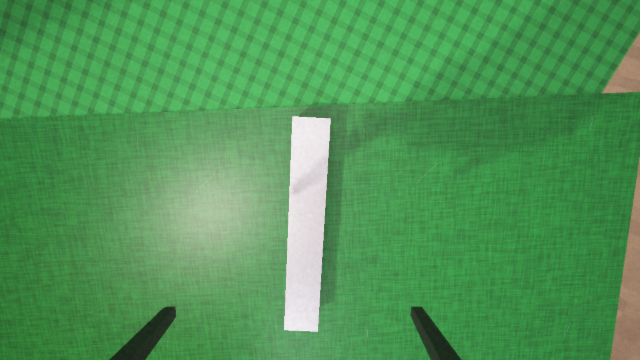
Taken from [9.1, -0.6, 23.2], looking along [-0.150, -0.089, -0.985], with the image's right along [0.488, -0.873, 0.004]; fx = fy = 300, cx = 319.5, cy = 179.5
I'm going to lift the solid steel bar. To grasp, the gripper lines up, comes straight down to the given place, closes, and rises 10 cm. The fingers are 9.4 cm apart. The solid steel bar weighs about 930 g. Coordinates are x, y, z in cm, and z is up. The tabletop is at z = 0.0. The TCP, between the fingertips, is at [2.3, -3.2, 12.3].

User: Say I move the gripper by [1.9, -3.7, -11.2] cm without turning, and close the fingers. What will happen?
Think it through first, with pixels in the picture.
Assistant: Open fingertips: [298, 224] and [420, 224]
Their height above the table: 1.1 cm
Way in: a finger hits the solid steel bar at [291, 236].
Answer: A finger hits the solid steel bar on the way in.
